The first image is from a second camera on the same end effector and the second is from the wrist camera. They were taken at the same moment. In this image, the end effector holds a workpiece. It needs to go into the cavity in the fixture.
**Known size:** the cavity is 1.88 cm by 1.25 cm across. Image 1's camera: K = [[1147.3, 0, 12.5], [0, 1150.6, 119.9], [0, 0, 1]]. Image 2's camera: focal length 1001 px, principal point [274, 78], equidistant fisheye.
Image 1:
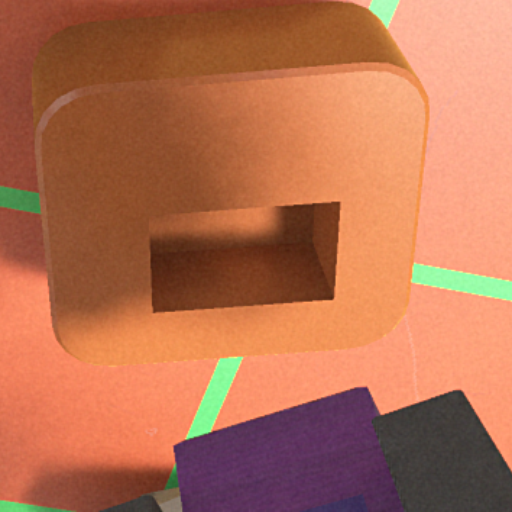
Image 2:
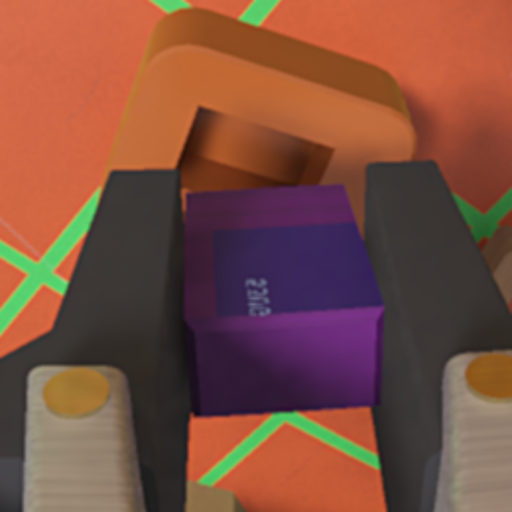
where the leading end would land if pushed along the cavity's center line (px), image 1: [244, 291]
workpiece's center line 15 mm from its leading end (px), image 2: [275, 298]
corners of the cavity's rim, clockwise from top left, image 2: [198, 105], [335, 148], [301, 223], [168, 184]
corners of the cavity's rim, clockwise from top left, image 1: [148, 216], [340, 201], [334, 299], [152, 313]
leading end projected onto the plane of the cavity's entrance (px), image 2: [261, 140]
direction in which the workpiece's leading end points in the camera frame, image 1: [-0.01, -0.62, 0.79]
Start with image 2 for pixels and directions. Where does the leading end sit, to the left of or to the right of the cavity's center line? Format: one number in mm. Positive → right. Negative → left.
+1
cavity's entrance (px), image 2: [251, 166]
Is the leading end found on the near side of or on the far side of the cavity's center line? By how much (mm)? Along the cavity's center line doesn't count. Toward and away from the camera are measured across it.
4 mm to the near side
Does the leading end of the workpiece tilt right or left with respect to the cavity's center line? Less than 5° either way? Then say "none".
none
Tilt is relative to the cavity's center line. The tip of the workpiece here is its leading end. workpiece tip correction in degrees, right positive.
2.8
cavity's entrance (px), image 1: [243, 258]
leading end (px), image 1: [285, 442]
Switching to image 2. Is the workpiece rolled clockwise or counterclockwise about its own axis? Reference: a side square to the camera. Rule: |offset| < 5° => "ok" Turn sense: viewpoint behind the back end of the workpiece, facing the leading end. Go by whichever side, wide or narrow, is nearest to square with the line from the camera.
clockwise
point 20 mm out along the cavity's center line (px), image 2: [253, 255]
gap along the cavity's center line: 21 mm
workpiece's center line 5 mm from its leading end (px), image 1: [297, 492]
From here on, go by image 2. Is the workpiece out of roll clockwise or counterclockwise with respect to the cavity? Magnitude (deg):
21.5° counterclockwise
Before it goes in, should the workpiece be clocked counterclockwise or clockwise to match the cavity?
clockwise
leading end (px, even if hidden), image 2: [265, 229]
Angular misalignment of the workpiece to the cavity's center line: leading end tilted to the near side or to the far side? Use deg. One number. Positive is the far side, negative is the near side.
+6.7
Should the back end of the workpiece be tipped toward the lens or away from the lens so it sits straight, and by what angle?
Away from the lens, 6.7°
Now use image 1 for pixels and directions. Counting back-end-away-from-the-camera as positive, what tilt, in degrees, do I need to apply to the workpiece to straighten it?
-7.0 degrees
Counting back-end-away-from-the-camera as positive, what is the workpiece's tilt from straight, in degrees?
7.0 degrees
